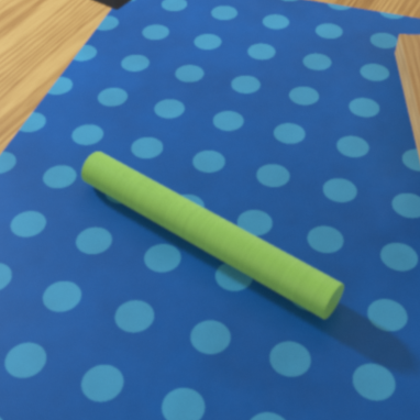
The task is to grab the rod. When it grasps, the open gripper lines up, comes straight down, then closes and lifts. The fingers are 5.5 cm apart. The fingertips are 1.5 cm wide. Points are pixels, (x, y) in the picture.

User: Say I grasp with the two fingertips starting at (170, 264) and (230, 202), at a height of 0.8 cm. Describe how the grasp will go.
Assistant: It's held firmly, and lifts cleanly.
